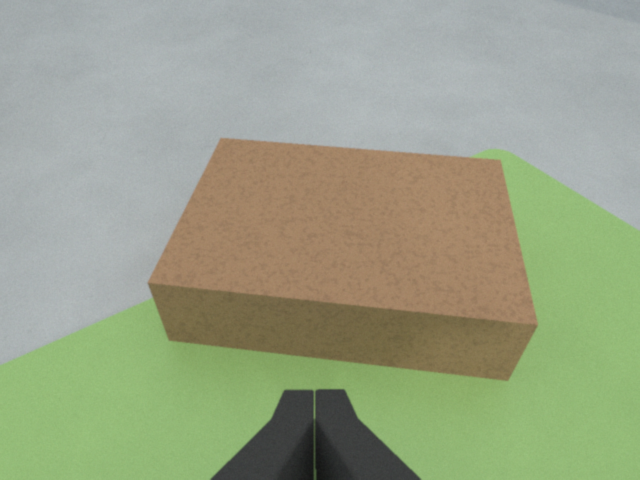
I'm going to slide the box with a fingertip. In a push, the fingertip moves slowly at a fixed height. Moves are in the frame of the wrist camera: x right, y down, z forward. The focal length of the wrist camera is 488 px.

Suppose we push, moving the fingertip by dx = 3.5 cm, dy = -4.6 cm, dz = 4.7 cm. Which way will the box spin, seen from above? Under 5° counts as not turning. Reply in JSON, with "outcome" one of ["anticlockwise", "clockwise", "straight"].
{"outcome": "anticlockwise"}

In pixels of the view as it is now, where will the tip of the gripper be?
(408, 254)

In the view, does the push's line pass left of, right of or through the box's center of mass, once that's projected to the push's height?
Right of it
